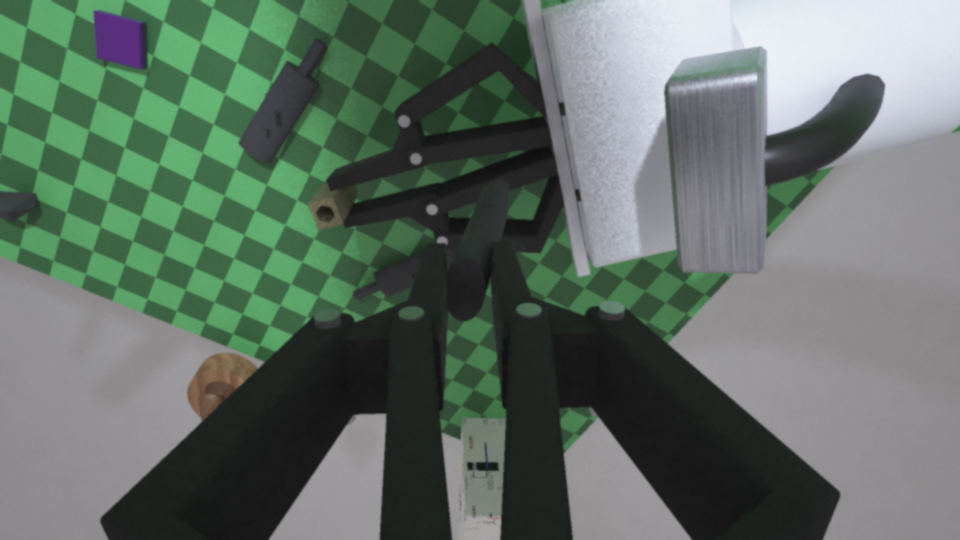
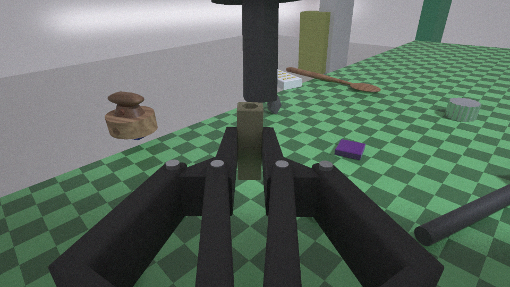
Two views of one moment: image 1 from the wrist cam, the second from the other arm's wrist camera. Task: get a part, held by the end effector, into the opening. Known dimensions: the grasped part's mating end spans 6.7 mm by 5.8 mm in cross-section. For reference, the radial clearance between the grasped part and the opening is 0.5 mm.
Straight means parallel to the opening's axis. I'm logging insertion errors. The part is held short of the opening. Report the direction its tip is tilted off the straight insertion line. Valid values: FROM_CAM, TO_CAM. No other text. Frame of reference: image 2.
TO_CAM

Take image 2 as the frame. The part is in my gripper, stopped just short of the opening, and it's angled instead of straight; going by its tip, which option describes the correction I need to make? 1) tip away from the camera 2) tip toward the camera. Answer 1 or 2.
1

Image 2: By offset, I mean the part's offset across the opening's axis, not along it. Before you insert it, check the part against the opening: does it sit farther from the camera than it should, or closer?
Closer

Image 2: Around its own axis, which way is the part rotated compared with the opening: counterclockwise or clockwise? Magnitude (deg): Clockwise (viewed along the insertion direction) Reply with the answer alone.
Clockwise, 21°
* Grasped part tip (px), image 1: [500, 187]
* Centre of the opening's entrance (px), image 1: [325, 214]
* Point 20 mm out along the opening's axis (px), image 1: [312, 233]
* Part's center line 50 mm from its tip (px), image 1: [475, 257]
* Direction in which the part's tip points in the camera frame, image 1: [0.16, -0.50, 0.85]
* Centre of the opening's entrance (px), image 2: [250, 105]
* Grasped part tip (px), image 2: [259, 100]
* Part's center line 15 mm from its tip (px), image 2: [259, 13]
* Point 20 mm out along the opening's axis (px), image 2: [250, 61]
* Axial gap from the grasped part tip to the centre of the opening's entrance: 28.3 mm
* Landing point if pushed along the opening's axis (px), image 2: [257, 213]
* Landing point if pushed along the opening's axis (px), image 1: [495, 164]
